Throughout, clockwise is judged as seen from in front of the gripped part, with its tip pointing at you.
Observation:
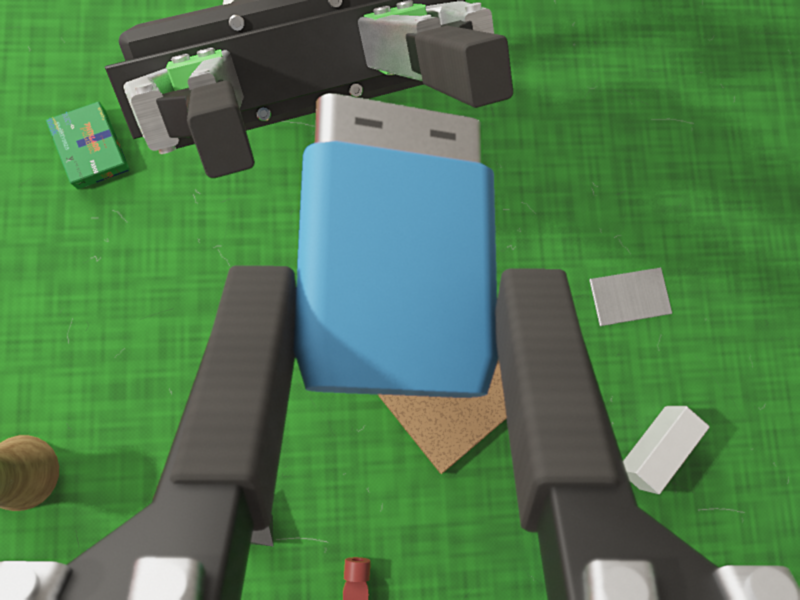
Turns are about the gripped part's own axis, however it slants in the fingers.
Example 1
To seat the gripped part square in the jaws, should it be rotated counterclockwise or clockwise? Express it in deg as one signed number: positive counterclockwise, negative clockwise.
-16

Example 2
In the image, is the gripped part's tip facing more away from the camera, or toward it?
away

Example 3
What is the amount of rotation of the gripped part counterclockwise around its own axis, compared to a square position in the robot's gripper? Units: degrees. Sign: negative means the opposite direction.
16
